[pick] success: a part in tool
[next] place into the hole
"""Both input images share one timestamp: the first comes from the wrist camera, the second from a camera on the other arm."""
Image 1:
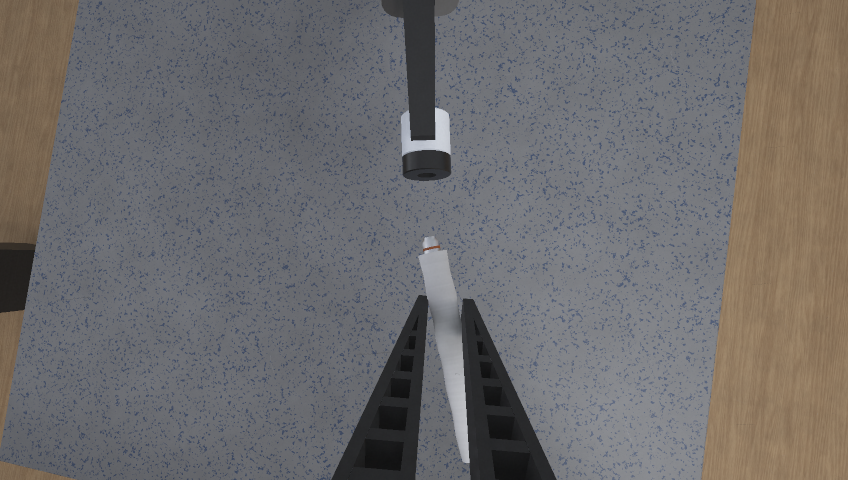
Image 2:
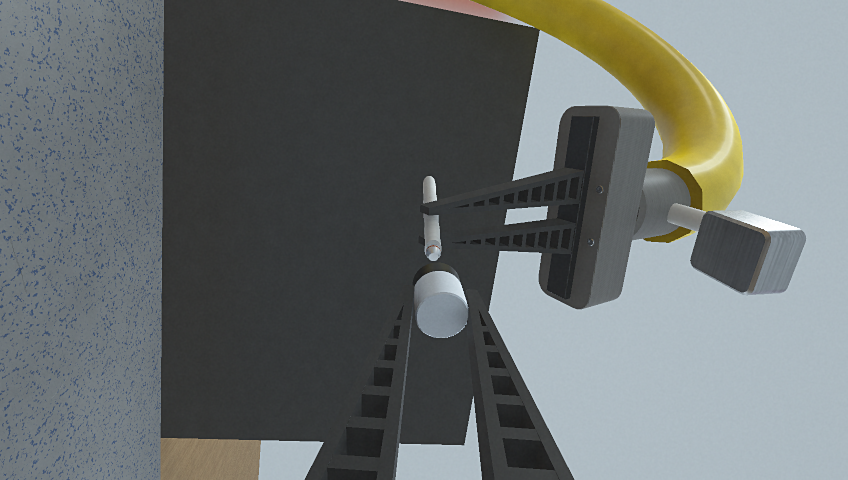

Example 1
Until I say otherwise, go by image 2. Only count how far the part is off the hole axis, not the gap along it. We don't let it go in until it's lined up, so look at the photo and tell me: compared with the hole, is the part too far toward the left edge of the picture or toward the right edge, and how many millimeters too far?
Toward the right edge, 1 mm
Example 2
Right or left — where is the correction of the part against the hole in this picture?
Left
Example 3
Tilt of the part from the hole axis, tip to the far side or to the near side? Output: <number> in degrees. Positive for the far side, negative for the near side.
9
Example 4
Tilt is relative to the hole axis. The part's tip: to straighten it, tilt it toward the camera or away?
Toward, by 9°.
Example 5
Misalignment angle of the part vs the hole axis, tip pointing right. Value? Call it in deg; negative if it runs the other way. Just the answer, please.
-5
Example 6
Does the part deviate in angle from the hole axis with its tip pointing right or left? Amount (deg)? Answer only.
5° left
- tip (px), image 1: (429, 237)
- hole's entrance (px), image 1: (426, 175)
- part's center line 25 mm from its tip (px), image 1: (442, 302)
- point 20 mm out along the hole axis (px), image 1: (428, 225)
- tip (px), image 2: (433, 257)
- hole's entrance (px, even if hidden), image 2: (436, 283)
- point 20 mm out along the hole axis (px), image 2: (431, 261)
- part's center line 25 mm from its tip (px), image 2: (431, 229)
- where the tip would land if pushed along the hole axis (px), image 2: (439, 283)
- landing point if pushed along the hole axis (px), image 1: (427, 174)
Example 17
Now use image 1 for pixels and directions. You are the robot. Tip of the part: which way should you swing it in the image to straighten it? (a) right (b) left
a
